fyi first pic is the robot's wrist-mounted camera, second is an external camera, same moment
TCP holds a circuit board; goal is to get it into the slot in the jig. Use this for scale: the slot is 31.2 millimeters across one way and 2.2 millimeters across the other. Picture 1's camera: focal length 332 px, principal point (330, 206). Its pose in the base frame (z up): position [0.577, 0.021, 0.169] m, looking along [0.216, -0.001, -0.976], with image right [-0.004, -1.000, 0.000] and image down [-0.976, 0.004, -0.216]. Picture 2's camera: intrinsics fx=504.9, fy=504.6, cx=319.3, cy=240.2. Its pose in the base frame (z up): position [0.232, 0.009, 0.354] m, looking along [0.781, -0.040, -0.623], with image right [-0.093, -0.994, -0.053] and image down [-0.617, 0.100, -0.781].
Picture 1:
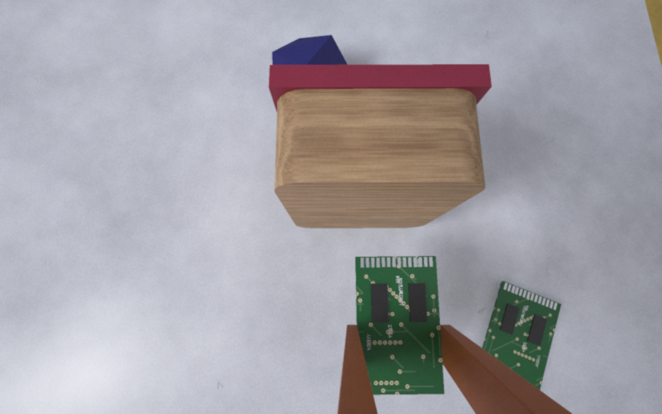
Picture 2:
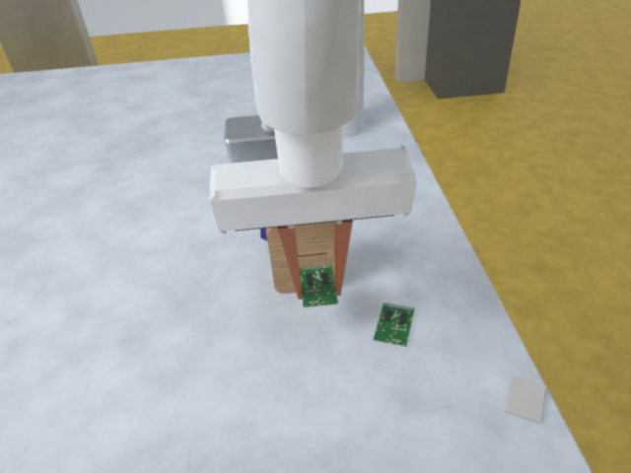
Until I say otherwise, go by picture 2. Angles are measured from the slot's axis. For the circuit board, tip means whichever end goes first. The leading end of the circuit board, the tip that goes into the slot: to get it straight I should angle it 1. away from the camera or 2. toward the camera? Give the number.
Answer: 1

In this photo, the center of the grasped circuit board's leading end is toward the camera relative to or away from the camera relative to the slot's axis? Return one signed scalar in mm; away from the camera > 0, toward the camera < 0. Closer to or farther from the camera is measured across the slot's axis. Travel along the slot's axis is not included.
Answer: -1.0

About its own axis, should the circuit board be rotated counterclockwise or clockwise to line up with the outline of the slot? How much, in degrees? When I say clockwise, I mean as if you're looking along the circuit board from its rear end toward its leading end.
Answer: 0°

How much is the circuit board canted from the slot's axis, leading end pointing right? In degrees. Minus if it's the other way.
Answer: 0

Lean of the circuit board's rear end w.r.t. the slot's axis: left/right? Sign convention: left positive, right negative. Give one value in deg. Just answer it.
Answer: 0
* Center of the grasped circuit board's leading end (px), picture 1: (395, 256)
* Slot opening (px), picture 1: (386, 209)
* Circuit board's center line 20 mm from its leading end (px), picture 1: (397, 310)
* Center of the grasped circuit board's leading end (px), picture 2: (315, 266)
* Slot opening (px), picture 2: (311, 255)
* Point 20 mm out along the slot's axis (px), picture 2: (313, 268)
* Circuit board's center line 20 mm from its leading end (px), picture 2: (317, 281)
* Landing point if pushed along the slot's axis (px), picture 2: (313, 254)
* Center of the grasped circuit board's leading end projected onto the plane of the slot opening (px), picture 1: (393, 208)

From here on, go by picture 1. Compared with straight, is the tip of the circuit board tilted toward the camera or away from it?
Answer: The tip is tilted 3° toward the camera.
